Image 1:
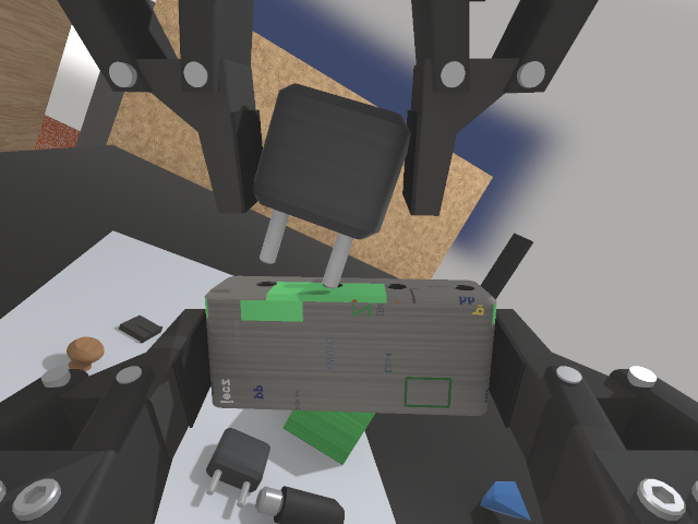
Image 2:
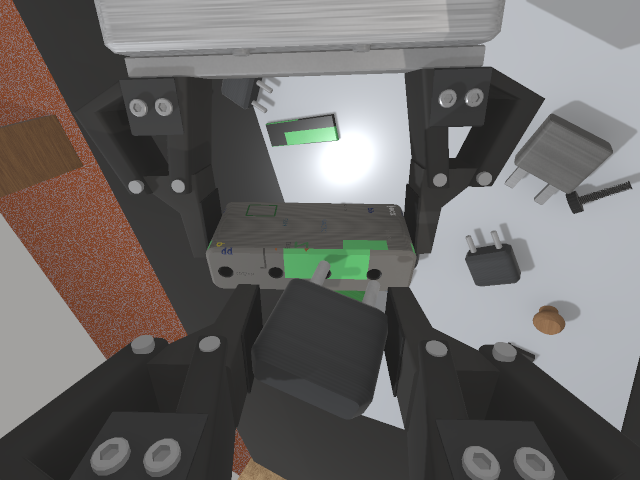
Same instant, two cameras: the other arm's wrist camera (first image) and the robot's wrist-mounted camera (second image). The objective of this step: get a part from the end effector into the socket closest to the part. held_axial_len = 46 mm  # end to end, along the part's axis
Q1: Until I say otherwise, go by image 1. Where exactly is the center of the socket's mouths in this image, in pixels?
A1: (299, 284)
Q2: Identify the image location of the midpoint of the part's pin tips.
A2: (297, 273)
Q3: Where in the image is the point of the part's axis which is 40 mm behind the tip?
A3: (343, 127)
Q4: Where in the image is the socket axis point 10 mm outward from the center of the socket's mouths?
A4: (298, 250)
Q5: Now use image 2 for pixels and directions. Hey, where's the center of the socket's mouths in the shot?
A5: (348, 274)
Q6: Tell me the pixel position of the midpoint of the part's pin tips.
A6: (349, 273)
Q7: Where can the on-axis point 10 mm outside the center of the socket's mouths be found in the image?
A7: (350, 293)
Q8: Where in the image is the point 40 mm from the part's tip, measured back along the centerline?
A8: (311, 371)
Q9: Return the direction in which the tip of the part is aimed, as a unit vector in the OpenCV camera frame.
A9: [0.32, -0.60, 0.73]
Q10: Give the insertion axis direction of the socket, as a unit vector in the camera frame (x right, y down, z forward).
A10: [0.02, -0.61, 0.79]
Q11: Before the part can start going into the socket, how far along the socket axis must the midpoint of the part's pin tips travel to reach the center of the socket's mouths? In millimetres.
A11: 4.1 mm
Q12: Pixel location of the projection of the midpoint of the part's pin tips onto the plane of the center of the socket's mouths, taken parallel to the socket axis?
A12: (349, 266)
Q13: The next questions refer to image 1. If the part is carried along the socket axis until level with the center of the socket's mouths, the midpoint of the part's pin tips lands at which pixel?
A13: (297, 288)
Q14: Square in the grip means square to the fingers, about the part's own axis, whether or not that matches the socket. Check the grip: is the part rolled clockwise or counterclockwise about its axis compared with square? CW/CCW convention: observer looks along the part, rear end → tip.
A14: clockwise
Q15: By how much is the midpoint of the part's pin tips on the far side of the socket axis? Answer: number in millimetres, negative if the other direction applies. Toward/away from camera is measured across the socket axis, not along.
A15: -4.0
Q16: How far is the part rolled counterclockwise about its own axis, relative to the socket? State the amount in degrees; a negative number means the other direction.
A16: -12
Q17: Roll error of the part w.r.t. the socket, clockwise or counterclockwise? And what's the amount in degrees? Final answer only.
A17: clockwise, 12°
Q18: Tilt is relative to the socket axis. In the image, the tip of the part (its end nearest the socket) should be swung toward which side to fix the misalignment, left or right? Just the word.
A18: right
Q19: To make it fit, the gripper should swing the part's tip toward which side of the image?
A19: Right
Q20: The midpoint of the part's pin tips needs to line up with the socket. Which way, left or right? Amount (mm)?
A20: right, 0.5 mm
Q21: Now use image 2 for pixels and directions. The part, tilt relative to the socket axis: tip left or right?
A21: right
